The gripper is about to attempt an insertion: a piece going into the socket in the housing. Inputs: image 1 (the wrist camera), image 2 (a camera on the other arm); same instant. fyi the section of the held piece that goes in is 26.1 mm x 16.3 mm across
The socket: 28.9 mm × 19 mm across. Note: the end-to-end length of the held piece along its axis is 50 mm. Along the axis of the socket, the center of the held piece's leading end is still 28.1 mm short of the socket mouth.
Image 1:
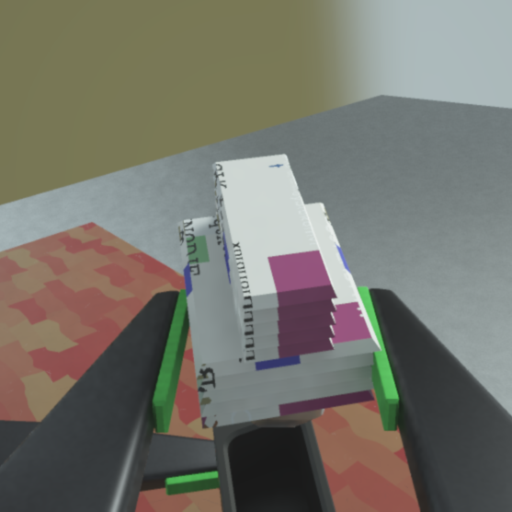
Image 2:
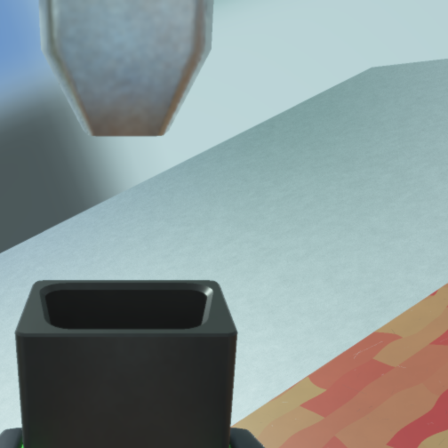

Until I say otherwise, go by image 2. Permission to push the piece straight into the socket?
Yes. It's lined up and straight, so slide it straight in.
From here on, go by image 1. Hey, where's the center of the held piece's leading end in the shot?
(271, 401)
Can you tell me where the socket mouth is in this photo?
(272, 474)
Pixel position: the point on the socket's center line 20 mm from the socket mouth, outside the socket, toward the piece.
(271, 424)
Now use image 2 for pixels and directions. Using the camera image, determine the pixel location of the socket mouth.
(126, 304)
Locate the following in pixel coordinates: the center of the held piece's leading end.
(126, 132)
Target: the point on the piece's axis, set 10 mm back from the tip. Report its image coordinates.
(126, 61)
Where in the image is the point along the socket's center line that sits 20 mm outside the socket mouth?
(126, 185)
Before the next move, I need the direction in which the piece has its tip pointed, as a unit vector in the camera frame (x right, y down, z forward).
[0.00, 0.92, 0.40]
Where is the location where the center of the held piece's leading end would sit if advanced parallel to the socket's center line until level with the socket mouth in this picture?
(126, 304)
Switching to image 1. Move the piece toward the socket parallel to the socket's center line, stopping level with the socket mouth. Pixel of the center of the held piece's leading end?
(272, 474)
